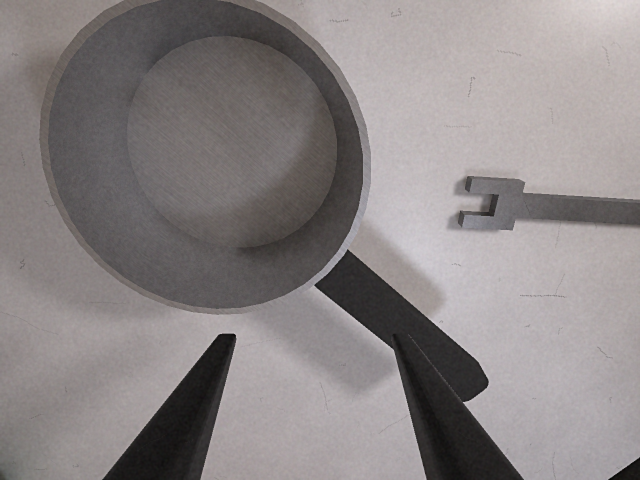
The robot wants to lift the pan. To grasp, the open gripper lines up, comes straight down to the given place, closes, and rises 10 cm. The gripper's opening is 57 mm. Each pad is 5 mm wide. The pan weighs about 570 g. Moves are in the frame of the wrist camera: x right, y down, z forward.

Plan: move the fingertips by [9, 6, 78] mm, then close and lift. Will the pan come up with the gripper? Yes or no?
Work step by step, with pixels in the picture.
Open fingertips: [281, 315] and [383, 315]
Their height above the table: 42 mm
Way in: a finger hits the pan at [395, 328].
Answer: No

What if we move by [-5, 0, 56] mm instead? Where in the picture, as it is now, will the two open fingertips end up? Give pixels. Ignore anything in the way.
[249, 311] and [362, 311]
